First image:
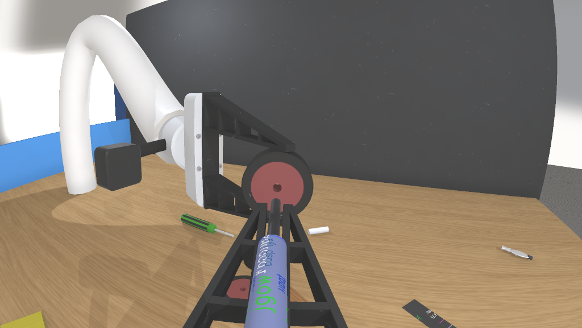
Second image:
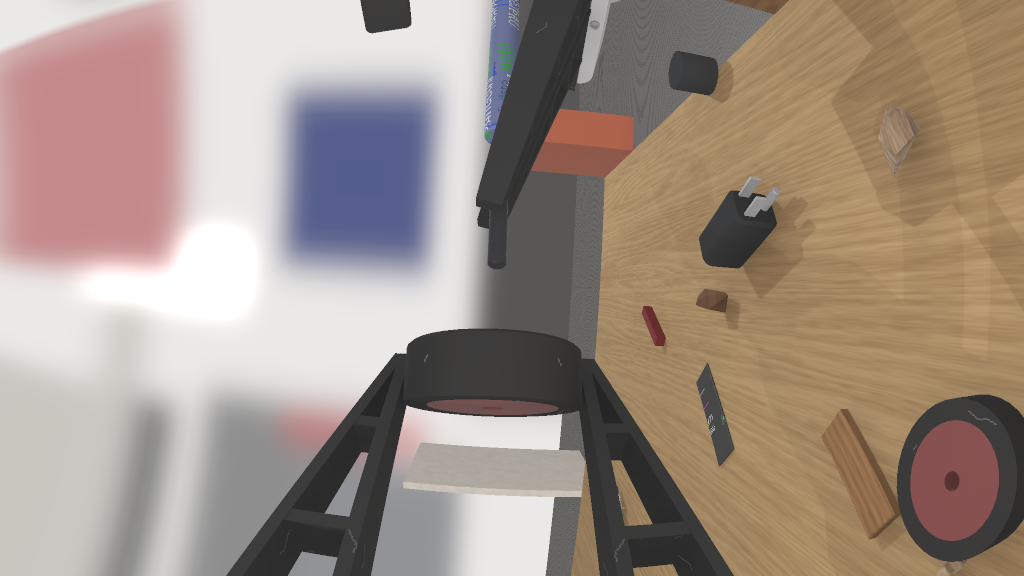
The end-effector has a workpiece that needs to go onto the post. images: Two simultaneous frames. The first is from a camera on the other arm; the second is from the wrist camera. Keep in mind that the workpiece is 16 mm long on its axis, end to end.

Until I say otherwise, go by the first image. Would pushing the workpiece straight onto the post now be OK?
Yes. It's lined up and straight, so push it straight on.
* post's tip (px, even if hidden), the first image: (275, 202)
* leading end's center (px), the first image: (277, 187)
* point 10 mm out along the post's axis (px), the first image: (276, 196)
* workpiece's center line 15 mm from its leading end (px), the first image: (277, 180)
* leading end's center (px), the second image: (494, 351)
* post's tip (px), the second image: (496, 266)
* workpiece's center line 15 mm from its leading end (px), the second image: (492, 405)
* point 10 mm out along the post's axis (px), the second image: (495, 298)
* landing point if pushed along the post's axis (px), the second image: (496, 266)
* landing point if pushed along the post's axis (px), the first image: (275, 202)
